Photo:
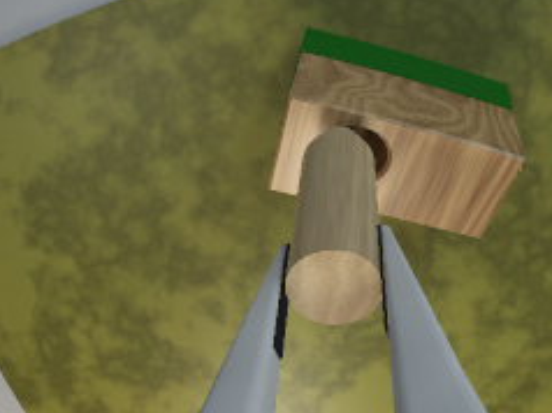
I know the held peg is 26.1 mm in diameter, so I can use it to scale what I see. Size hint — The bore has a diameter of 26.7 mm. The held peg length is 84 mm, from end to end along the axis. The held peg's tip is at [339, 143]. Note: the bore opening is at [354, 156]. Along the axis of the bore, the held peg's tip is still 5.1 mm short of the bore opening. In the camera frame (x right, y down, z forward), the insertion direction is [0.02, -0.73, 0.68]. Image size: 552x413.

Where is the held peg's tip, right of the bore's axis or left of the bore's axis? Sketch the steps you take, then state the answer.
Tip at [339, 143], bore at [354, 156]
Gap along the axis ≈ 5.1 mm
Pushed straight in, it lands at [339, 136]
Its miss has a component of 16.4 px left
Scale that way ≈ 2.52 px/mm
Offset = 16.4 / 2.52 = 6.5 mm
Answer: Left
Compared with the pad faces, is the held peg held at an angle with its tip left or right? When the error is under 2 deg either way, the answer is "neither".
neither
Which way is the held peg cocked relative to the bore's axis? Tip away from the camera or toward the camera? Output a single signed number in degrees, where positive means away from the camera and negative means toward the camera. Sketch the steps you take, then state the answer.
Tip at [339, 143]
50 mm back along its center line: [336, 216]
If it were straight, that would be at [329, 233]
The difference has a component of 16.1 px toward the camera
At about 2.33 px/mm, that's 16.1 / 2.33 = 6.9 mm
Its rear end leans asin(6.9 / 50) = 8° that way, so its tip points away from the camera
Answer: 8
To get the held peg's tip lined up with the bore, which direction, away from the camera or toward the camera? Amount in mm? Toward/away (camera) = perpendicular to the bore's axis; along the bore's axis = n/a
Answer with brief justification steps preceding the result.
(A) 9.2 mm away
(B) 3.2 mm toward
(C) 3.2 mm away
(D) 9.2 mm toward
Tip at [339, 143], bore at [354, 156]
Gap along the axis ≈ 5.1 mm
Pushed straight in, it lands at [339, 136]
Its miss has a component of 18.8 px toward the camera
Scale that way ≈ 2.05 px/mm
Offset = 18.8 / 2.05 = 9.2 mm
Answer: A
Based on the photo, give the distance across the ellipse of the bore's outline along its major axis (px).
66 px
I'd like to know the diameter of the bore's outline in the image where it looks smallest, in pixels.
53 px
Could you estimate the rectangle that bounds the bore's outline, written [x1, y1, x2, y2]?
[321, 129, 387, 182]
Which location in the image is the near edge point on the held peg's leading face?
[340, 125]
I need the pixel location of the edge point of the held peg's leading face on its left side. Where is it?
[319, 142]
